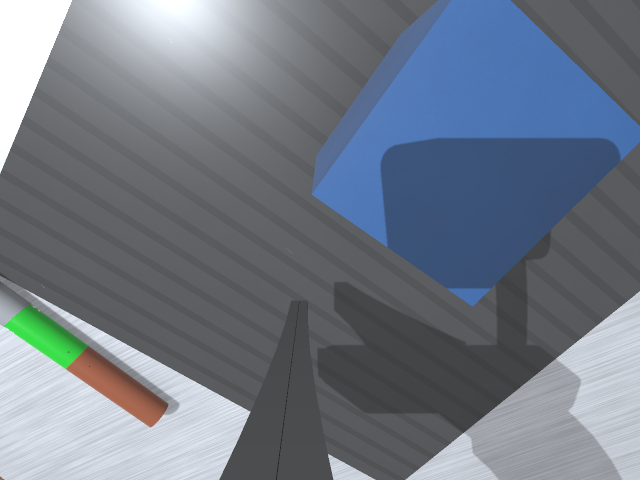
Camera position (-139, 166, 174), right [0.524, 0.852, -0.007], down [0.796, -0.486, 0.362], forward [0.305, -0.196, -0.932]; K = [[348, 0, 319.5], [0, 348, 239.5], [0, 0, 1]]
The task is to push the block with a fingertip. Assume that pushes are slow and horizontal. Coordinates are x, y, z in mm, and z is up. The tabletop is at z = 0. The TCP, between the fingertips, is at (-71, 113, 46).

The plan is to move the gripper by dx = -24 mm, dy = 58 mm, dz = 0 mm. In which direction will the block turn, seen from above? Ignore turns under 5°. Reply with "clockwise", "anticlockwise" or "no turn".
no turn

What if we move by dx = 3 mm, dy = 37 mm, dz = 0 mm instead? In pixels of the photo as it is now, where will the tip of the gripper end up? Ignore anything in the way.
(379, 280)

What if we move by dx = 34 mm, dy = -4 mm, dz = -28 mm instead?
(331, 336)

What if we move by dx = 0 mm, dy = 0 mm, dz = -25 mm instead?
(303, 288)

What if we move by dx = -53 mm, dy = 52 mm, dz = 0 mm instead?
(342, 144)
